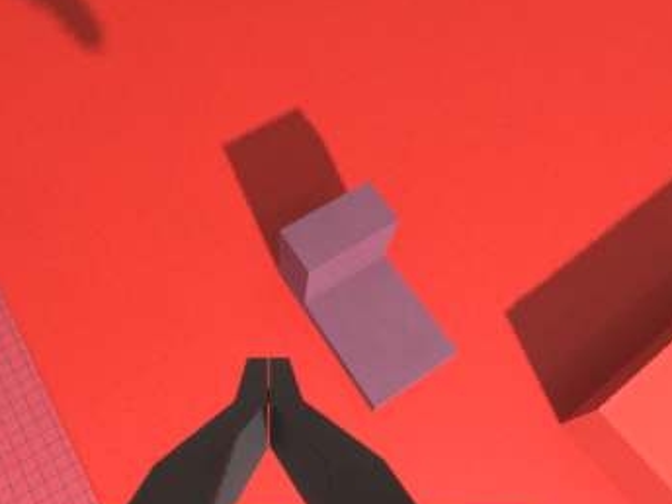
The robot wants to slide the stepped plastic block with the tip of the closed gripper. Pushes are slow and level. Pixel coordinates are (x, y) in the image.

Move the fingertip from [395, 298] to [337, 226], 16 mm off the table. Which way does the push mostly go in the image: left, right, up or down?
up

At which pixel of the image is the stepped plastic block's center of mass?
[349, 275]

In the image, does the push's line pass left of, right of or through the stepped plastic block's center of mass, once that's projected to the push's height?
Right of it

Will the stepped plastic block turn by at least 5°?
Yes.
